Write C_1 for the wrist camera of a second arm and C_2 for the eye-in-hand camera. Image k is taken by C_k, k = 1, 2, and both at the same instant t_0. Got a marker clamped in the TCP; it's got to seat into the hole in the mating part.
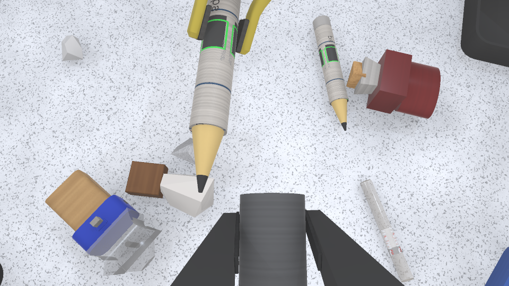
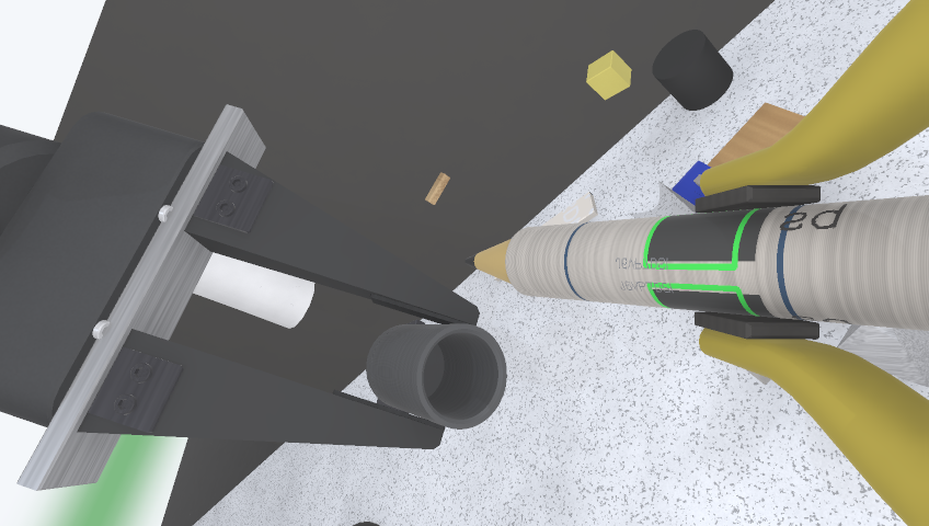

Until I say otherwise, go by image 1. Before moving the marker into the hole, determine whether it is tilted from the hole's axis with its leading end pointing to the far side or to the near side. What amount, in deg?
7.0° to the near side
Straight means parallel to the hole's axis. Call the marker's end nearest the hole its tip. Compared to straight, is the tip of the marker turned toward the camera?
Yes
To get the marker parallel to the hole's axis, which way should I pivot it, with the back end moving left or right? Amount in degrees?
4.1° left
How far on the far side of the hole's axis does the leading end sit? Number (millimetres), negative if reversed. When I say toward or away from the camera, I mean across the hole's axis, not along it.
-8.7
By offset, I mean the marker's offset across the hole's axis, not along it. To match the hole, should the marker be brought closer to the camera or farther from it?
Farther
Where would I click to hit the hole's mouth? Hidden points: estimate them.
(272, 195)
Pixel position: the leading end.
(200, 192)
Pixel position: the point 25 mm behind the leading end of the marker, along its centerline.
(207, 131)
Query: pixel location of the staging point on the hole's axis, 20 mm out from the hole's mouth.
(271, 147)
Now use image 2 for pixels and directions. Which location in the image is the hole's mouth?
(464, 375)
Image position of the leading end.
(467, 261)
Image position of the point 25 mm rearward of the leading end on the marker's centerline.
(531, 261)
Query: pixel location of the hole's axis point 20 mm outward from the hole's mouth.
(508, 383)
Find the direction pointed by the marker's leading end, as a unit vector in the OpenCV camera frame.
[-0.57, -0.01, 0.82]
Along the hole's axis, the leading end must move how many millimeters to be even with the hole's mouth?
0.3 mm
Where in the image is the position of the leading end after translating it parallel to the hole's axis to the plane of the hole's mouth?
(466, 261)
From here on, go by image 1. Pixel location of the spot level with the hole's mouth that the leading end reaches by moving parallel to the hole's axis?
(200, 193)
